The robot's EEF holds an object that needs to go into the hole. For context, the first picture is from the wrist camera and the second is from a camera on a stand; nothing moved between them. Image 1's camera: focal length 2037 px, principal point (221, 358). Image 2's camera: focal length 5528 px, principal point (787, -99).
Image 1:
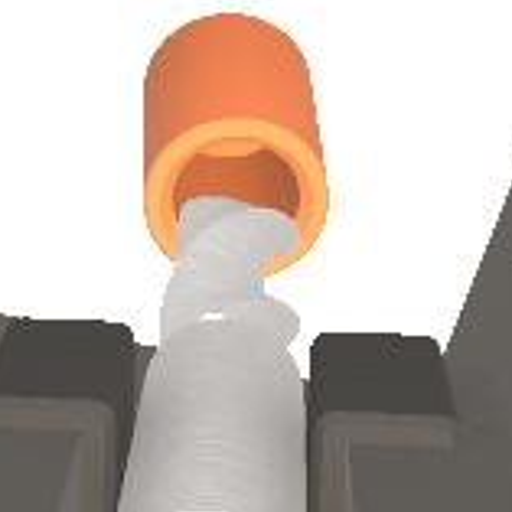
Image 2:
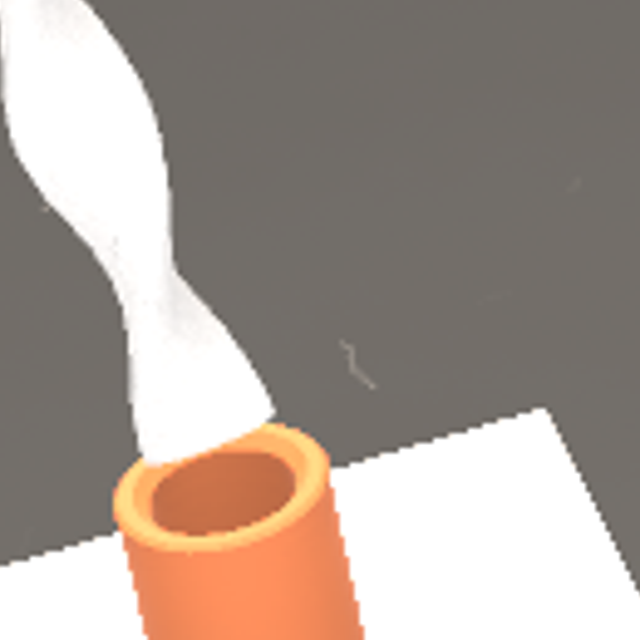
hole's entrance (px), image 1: (236, 204)
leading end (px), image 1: (238, 228)
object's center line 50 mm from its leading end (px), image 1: (220, 430)
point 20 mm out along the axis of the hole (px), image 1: (246, 331)
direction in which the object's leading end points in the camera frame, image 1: [0.03, -0.30, 0.95]
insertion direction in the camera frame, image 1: [-0.03, -0.55, 0.83]
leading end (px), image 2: (210, 437)
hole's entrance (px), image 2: (220, 482)
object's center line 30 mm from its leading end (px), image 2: (60, 71)
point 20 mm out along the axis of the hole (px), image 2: (168, 256)
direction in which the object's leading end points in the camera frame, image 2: [0.33, 0.90, 0.29]
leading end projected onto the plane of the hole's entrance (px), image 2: (220, 482)
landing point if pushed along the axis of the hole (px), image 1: (236, 205)
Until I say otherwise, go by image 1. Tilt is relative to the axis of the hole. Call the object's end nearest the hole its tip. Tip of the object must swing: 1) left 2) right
1
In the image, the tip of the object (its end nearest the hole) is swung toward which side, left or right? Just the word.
right
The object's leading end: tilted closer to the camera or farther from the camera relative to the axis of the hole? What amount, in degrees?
farther, 15.9°
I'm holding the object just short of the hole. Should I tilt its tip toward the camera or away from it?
Toward the camera.
